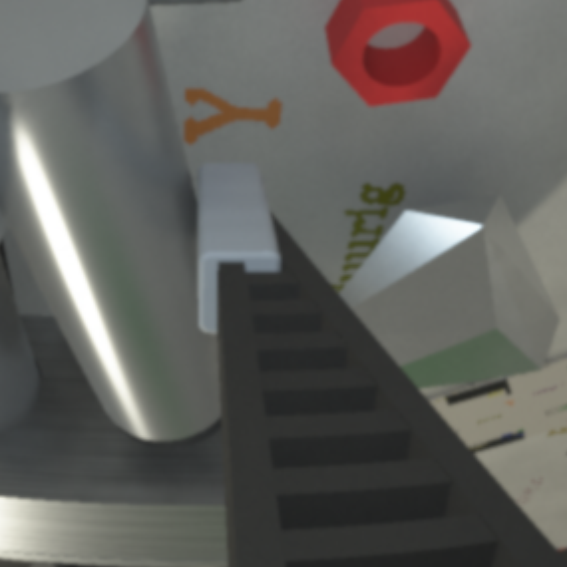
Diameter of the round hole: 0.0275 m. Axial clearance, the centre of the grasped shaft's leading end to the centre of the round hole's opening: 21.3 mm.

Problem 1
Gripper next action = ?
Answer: Tilt the grasped shaft's back end 7° right, pivoting on its tip. Shift the grasped shaft 9 mm away from the camera. Then push it straight in.
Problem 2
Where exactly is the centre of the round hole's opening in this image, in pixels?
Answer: (171, 392)
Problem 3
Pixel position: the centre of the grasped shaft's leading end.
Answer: (168, 378)
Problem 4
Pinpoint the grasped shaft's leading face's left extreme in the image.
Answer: (99, 389)
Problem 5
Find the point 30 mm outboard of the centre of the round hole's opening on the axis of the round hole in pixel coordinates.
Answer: (161, 312)
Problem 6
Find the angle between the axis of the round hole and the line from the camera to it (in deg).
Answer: 30°
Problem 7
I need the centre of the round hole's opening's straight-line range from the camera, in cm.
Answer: 18.6 cm
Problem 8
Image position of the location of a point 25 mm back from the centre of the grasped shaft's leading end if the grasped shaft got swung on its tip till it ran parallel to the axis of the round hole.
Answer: (158, 300)
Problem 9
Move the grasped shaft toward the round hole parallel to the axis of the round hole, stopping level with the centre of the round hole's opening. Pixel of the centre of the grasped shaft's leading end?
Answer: (174, 429)
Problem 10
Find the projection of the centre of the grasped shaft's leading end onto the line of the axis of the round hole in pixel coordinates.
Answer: (164, 338)
